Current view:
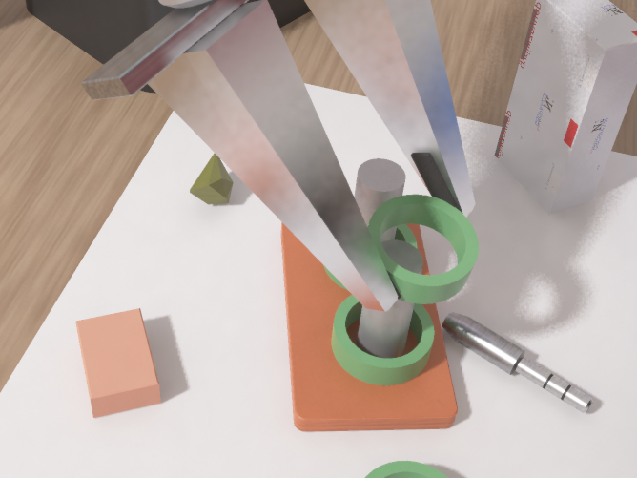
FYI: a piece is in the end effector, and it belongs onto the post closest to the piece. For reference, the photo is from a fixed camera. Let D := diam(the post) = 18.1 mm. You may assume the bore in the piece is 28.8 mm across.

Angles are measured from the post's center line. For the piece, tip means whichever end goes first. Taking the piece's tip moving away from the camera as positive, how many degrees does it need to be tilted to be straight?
-7°
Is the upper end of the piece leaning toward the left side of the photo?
No
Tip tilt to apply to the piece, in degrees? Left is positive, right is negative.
-5°
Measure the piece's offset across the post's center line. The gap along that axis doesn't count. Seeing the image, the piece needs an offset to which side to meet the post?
The left
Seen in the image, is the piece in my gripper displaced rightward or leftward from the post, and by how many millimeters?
Rightward, 6 mm
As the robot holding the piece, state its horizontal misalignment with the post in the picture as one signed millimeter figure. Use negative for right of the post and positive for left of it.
-6 mm
